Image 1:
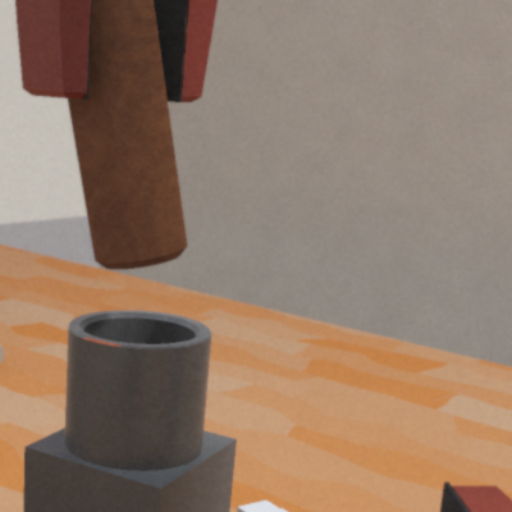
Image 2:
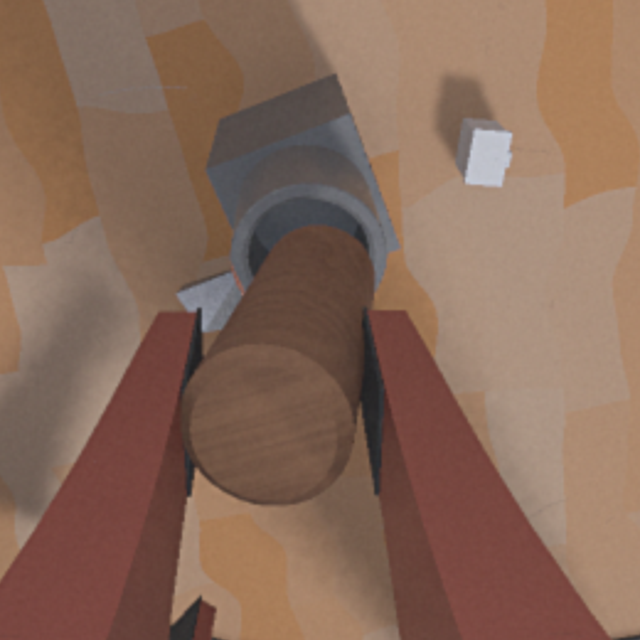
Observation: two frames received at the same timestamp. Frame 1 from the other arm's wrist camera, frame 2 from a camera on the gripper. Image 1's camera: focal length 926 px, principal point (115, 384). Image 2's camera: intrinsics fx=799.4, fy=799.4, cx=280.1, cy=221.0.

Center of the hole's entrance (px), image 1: (140, 327)
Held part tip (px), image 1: (142, 260)
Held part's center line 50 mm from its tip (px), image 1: (109, 45)
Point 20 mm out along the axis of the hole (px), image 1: (144, 246)
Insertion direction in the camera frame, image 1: [-0.05, 0.95, 0.31]
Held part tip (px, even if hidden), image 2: (320, 276)
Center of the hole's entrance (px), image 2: (308, 258)
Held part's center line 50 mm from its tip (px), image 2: (282, 379)
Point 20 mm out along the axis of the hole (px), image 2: (312, 298)
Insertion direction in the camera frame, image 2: [0.00, -0.37, 0.93]
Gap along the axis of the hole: 16.0 mm
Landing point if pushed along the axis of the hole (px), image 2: (316, 245)
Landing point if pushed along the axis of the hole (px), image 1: (138, 323)
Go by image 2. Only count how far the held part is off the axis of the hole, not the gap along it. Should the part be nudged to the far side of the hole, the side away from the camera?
Yes
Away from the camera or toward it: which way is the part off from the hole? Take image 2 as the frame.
toward
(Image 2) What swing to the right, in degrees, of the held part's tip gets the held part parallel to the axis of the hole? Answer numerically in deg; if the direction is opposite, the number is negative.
-8
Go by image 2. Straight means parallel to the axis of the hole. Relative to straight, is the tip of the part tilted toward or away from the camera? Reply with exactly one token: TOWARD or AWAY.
AWAY
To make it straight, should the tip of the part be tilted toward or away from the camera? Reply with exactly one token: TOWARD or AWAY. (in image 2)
TOWARD
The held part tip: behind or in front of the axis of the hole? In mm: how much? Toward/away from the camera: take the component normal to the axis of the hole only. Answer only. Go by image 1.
Behind, 3.5 mm
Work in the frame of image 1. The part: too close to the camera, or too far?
Too far
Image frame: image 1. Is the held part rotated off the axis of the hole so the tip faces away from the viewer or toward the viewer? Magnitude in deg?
Toward, 1°
